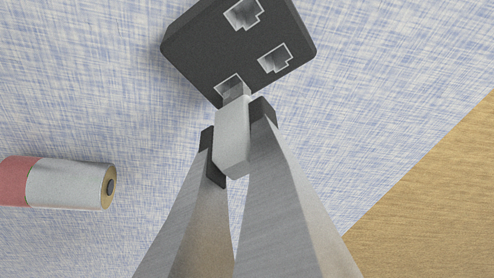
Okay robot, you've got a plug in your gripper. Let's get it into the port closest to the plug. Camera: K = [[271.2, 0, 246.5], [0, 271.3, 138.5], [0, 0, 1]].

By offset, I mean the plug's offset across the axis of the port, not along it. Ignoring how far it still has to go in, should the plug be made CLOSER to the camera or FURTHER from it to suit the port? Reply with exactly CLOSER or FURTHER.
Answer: CLOSER
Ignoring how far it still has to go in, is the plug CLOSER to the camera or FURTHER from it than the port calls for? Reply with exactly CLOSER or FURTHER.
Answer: FURTHER
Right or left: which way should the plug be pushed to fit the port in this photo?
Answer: It should be pushed to the left.
